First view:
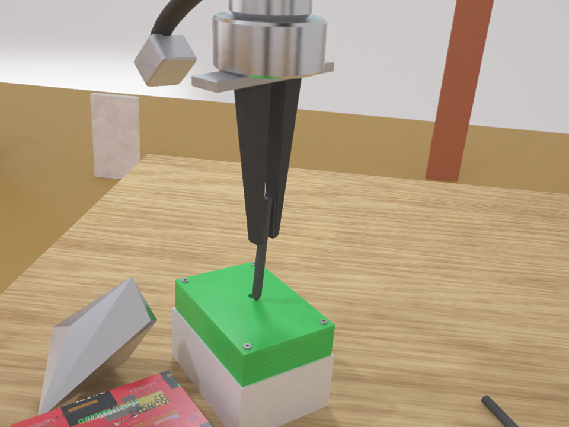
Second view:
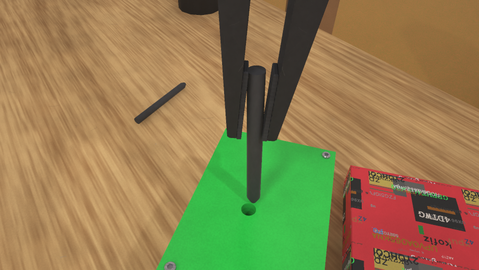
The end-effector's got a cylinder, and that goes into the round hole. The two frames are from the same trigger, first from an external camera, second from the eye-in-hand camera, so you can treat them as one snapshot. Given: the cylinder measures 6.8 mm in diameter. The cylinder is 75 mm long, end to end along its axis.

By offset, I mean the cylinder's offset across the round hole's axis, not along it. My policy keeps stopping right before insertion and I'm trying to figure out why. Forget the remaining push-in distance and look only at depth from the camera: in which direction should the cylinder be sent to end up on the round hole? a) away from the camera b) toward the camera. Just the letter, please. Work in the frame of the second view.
b
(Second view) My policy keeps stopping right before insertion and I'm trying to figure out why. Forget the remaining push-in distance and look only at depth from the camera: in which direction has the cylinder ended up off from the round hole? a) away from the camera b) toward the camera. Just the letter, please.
a
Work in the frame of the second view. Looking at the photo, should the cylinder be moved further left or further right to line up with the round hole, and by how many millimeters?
Further left, 2 mm
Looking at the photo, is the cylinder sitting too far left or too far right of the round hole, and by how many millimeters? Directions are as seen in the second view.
Too far right, 2 mm
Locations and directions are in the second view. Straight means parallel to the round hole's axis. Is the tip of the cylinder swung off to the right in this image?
Yes.
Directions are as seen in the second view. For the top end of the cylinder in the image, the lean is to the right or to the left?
left
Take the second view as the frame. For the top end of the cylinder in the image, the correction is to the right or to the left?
right
